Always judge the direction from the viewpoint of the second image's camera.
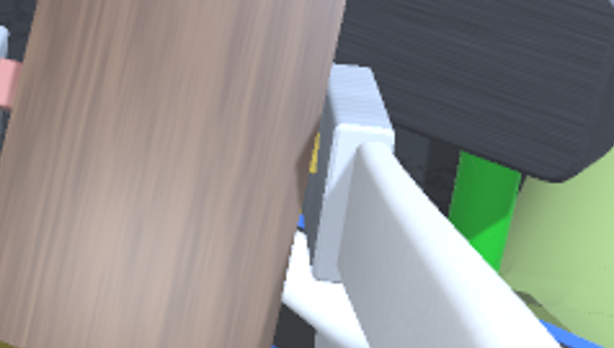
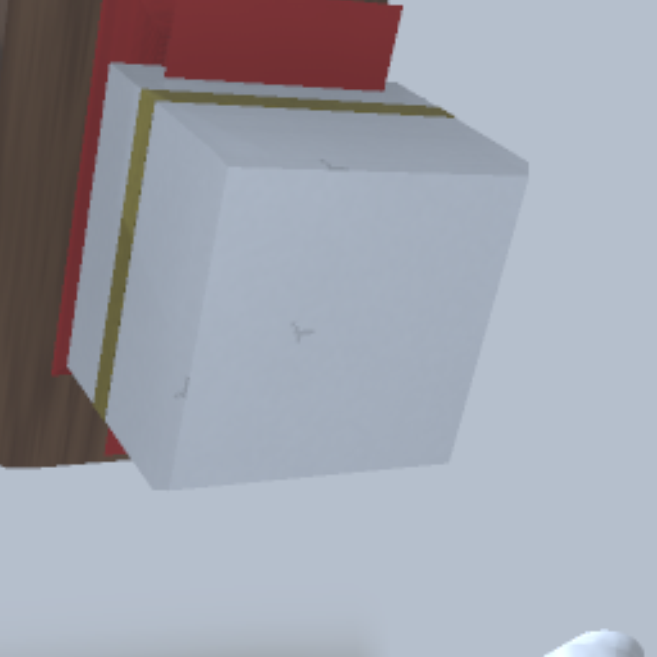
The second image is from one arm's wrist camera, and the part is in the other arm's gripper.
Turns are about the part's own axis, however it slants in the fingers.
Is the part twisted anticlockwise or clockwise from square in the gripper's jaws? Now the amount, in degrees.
6 degrees anticlockwise
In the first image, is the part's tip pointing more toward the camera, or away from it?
away
